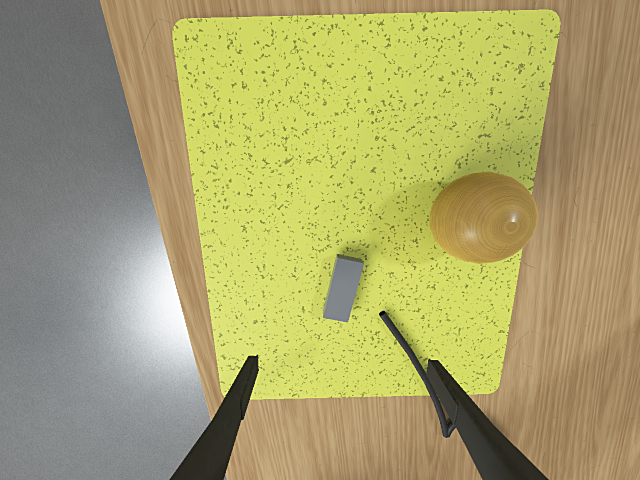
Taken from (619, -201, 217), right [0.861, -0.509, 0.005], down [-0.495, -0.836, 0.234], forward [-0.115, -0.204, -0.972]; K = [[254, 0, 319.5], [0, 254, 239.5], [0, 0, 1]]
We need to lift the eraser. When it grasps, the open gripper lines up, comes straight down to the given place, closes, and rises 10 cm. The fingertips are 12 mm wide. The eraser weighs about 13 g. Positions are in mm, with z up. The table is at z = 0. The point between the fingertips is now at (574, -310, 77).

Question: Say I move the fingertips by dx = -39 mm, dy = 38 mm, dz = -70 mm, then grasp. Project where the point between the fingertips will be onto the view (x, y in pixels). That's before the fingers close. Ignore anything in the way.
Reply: (277, 297)

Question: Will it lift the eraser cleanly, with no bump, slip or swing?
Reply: No.

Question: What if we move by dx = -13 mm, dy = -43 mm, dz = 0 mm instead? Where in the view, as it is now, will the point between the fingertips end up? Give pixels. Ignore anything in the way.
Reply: (356, 418)

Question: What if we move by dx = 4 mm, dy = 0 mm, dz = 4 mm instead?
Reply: (348, 366)

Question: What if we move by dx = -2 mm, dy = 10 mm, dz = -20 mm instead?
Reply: (331, 335)

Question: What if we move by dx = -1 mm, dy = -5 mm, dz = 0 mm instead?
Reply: (345, 371)

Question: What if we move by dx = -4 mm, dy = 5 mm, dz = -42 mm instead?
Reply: (330, 325)

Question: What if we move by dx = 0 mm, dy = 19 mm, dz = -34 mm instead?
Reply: (326, 313)

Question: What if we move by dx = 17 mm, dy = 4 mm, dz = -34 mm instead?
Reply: (355, 319)
